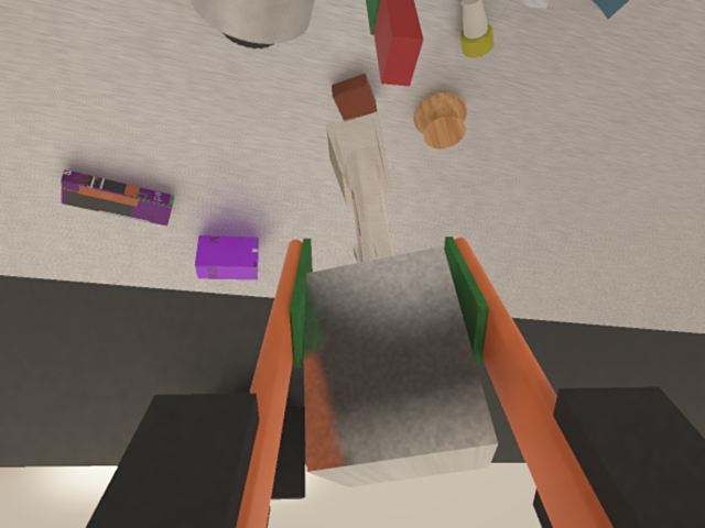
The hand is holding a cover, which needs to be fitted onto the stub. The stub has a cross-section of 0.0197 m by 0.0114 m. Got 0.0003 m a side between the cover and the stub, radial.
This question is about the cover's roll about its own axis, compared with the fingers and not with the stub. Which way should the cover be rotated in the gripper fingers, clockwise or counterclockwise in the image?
Clockwise
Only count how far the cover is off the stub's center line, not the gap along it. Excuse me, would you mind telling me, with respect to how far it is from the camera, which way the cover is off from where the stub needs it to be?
Too near the camera
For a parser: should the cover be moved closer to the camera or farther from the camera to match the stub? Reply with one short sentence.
It should be moved farther from the camera.
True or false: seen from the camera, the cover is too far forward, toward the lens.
True
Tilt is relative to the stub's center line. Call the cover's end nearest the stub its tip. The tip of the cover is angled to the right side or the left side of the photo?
It is angled to the left side.
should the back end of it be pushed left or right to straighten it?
left
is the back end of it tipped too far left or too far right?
right
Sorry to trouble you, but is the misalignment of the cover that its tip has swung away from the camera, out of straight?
No
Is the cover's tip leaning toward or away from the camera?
It's leaning toward the camera.
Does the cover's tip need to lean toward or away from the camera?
It needs to lean away from the camera.
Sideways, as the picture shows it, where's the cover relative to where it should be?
Too far left
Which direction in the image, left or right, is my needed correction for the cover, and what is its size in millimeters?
Right, 18.1 mm
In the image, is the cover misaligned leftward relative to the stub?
Yes
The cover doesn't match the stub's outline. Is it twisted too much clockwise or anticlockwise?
anticlockwise
